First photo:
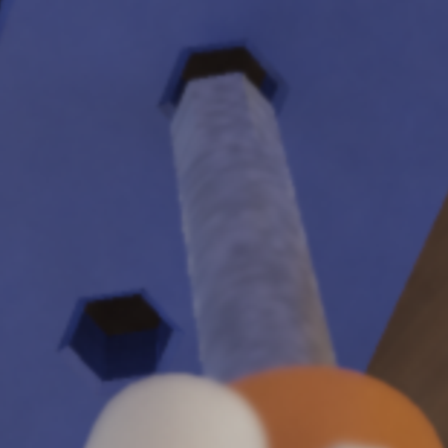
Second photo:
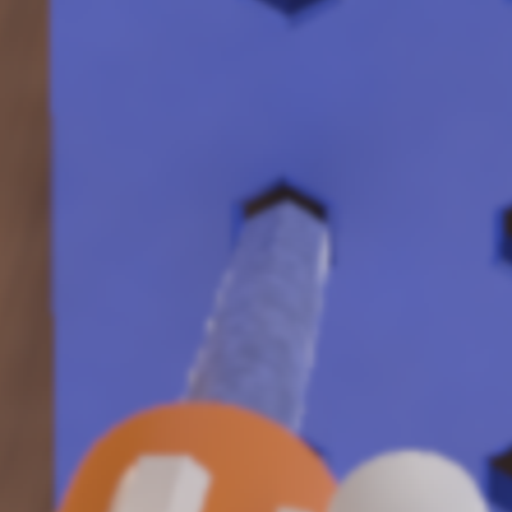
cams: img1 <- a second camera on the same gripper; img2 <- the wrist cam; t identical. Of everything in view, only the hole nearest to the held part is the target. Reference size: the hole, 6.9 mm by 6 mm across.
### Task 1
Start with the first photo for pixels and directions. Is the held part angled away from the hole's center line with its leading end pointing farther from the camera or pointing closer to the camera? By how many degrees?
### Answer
Closer, 3°
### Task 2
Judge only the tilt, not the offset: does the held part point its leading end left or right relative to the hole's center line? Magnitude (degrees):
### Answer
Left, 5°
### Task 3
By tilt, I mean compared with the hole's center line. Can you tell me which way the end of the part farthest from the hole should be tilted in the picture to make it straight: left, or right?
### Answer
Left
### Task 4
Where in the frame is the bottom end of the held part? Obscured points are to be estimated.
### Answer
[221, 114]
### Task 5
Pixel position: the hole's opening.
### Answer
[224, 97]
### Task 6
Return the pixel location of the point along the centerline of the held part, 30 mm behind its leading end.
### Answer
[271, 381]
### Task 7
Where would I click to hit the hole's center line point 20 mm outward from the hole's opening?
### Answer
[224, 235]
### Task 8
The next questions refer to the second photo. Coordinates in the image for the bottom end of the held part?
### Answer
[286, 244]
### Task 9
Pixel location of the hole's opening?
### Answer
[284, 233]
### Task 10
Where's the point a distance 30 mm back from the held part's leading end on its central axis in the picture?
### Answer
[231, 446]
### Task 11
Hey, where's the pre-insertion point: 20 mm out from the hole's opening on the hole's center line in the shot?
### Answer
[284, 359]
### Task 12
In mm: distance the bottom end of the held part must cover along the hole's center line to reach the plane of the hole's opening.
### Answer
2.6 mm
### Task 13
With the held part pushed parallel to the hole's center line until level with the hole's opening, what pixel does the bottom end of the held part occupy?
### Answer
[286, 230]
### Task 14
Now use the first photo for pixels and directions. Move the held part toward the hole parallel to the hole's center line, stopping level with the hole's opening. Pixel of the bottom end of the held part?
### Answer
[221, 99]
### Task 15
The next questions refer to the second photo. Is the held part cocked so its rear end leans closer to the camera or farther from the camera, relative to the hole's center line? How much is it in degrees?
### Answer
Closer, 1°
